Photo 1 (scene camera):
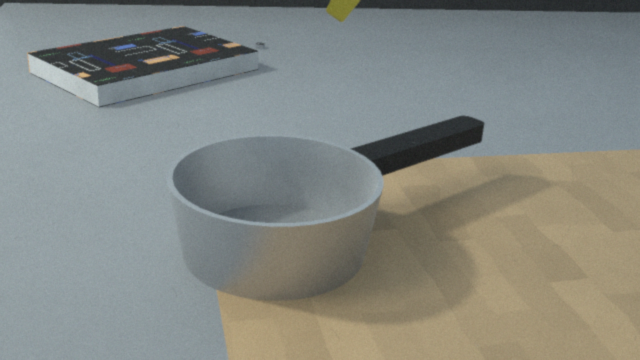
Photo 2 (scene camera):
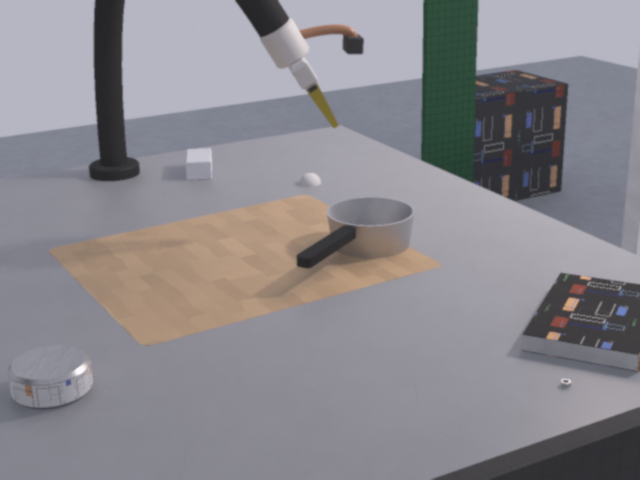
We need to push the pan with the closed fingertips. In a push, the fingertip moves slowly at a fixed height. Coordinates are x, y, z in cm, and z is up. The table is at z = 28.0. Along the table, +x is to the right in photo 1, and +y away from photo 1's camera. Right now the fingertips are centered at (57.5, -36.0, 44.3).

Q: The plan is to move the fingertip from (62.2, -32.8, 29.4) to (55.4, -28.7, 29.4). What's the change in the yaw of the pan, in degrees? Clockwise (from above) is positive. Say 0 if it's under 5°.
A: 0
